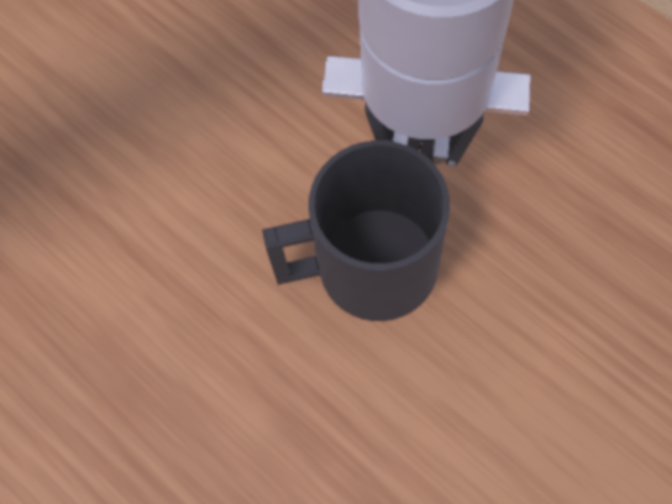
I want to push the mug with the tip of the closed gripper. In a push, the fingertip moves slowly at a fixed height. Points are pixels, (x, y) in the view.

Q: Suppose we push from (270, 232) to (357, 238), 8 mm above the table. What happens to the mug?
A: It slides, and turns clockwise by about 25° (seen from above).
